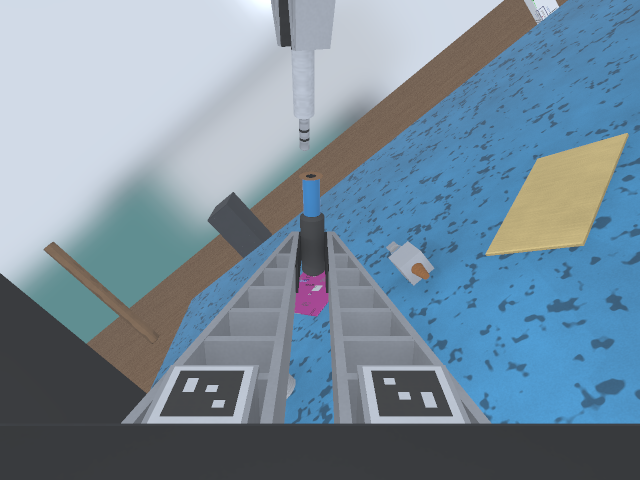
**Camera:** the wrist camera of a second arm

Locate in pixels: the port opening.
(311, 176)
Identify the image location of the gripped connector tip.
(304, 148)
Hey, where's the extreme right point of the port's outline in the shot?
(316, 175)
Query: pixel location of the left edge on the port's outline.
(305, 176)
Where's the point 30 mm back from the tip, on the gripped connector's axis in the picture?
(303, 66)
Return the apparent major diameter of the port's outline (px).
10 px
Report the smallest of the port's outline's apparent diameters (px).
4 px
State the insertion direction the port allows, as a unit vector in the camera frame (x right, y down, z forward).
[0.02, 0.87, 0.49]
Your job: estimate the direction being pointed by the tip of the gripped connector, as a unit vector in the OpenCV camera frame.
[-0.01, 0.68, 0.73]
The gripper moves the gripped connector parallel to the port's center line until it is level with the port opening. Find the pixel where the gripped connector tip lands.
(305, 176)
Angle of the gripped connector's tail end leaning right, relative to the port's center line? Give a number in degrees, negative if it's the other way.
1
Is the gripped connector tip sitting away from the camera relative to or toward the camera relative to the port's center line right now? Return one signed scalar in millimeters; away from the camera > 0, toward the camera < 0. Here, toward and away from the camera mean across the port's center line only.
0
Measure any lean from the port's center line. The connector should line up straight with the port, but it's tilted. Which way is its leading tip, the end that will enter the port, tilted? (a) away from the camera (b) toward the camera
a
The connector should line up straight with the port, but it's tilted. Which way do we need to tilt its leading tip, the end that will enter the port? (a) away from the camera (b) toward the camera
b
